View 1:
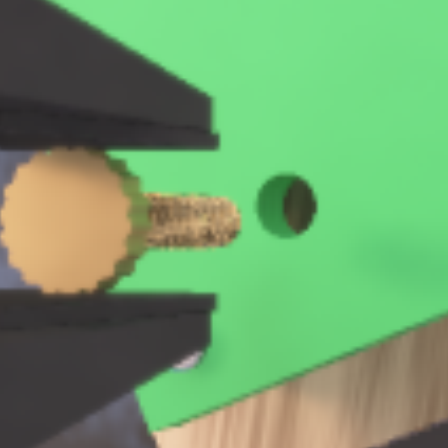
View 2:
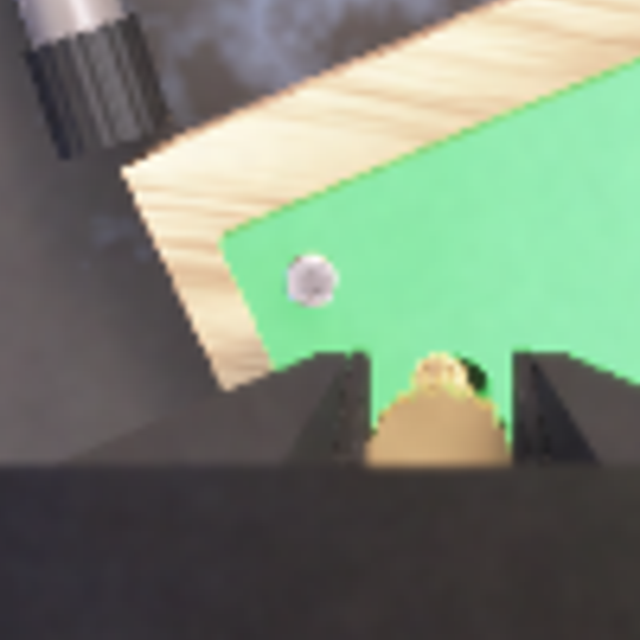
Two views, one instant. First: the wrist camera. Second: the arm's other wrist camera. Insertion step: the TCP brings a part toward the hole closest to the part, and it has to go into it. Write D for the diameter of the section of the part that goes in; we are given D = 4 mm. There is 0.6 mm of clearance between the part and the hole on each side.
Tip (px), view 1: (218, 222)
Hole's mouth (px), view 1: (286, 205)
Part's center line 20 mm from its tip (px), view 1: (80, 221)
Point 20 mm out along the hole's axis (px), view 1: (164, 202)
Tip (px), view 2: (439, 379)
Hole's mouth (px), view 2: (456, 388)
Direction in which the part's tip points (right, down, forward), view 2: [0.05, -0.28, 0.96]
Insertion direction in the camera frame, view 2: [0.05, -0.28, 0.96]
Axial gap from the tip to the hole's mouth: 6.8 mm
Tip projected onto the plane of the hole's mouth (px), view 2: (439, 358)
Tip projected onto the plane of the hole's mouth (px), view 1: (257, 222)
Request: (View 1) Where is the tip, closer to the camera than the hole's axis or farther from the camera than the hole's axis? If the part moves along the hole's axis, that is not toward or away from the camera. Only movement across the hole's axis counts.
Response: Farther
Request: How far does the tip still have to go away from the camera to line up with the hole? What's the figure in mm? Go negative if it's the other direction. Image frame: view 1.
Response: -2.4
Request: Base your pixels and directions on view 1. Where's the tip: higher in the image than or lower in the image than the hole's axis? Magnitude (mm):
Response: Lower, 1.3 mm
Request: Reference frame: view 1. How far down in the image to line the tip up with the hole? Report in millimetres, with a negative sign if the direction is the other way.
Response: -1.3
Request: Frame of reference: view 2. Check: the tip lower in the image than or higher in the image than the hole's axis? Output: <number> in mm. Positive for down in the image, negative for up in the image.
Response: -2.4
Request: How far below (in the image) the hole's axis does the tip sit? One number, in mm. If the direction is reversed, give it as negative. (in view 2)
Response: -2.4
